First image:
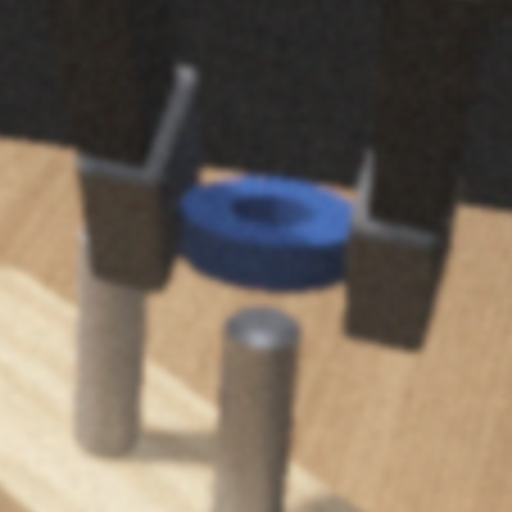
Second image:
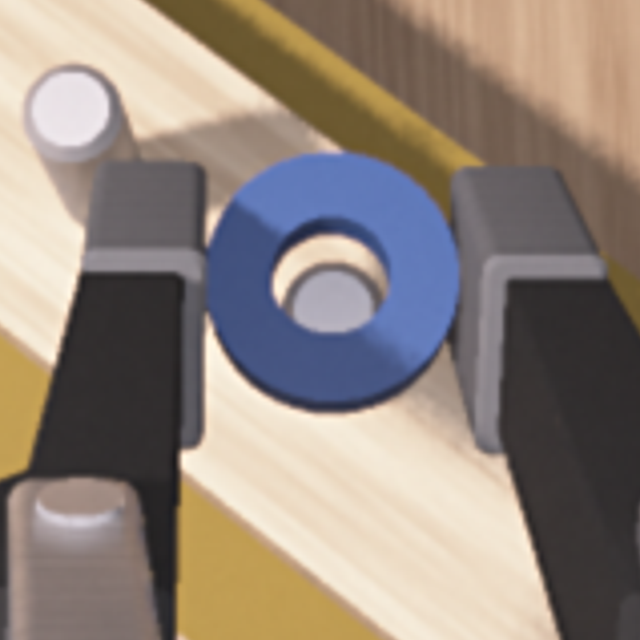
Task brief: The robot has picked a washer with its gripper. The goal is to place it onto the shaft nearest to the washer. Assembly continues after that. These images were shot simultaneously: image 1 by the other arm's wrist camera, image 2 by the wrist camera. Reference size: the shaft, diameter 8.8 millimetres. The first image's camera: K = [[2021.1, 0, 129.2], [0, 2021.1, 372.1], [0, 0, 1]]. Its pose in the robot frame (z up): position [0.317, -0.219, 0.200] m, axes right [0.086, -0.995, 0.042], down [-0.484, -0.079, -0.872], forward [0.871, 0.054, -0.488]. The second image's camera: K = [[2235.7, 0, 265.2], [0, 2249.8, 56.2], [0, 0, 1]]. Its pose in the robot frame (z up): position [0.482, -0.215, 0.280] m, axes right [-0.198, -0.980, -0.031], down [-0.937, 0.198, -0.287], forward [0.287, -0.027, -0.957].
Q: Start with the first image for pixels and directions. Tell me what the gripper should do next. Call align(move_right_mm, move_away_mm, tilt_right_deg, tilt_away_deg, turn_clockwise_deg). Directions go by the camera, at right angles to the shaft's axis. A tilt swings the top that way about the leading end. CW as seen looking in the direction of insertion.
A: align(0.2, -0.1, -2, -4, 0)
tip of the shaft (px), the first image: (263, 319)
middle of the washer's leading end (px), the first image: (267, 258)
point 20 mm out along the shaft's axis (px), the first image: (277, 150)
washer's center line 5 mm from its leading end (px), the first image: (271, 215)
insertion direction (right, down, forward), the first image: [-0.04, 0.87, 0.49]
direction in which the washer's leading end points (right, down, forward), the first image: [-0.07, 0.90, 0.43]
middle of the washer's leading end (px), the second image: (330, 292)
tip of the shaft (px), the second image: (333, 310)
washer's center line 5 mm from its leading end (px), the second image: (331, 276)
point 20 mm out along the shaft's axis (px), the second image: (332, 261)
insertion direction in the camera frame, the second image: [0.03, 0.29, 0.96]
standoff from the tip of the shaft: 7.3 mm
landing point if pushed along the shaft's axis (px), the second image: (330, 309)
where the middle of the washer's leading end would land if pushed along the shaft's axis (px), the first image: (262, 318)
